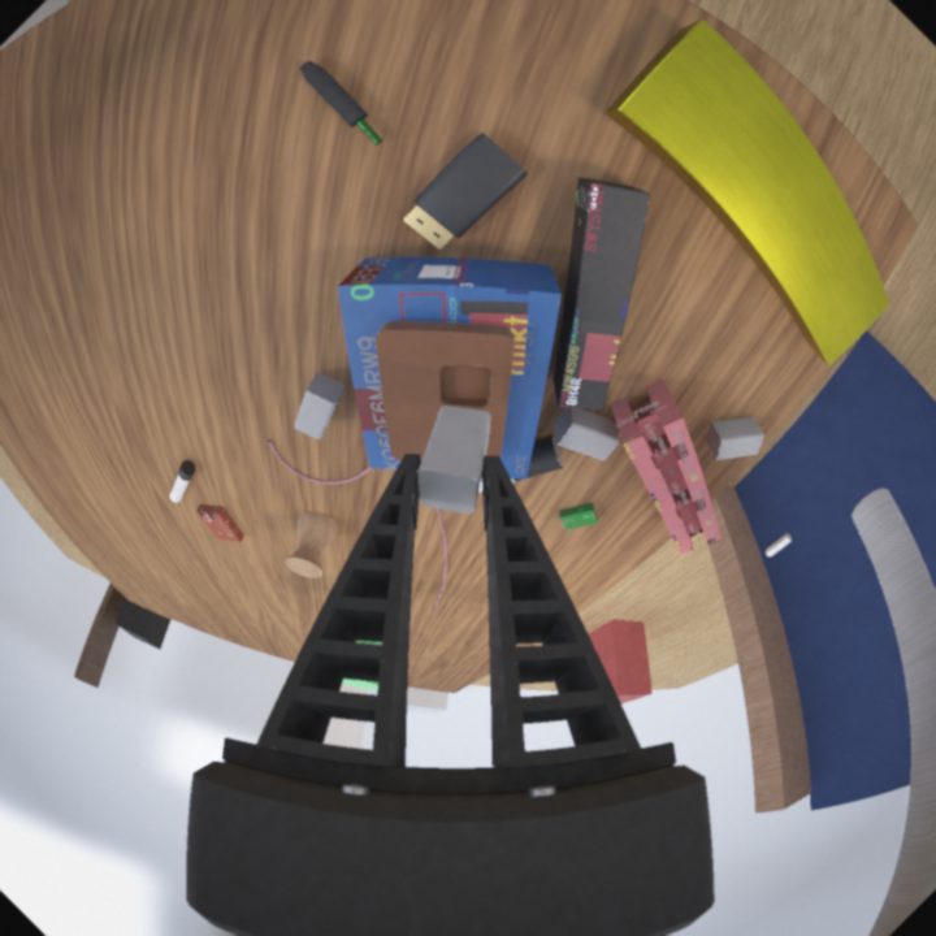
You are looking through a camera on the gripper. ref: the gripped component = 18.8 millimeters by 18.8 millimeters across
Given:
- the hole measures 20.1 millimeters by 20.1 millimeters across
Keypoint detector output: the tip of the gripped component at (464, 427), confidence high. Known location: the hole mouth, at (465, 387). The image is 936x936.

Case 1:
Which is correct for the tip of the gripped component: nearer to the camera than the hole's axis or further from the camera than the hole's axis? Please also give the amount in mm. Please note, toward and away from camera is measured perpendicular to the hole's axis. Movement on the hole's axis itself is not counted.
Further, 3.4 mm

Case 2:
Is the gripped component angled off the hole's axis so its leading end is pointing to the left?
No

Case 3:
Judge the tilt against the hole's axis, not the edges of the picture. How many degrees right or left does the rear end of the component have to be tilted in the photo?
6° right.

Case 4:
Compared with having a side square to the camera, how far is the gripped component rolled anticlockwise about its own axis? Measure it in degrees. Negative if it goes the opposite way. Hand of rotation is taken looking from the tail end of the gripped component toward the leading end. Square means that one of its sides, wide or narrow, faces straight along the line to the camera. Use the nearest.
9

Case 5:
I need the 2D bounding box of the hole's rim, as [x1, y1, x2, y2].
[441, 365, 492, 408]

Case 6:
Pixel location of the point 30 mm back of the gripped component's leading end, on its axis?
(448, 487)

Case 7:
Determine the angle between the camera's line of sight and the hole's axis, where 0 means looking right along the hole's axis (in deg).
35°

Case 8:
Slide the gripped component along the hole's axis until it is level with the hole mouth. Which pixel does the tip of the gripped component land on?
(468, 394)

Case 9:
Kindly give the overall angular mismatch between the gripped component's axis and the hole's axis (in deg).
6°
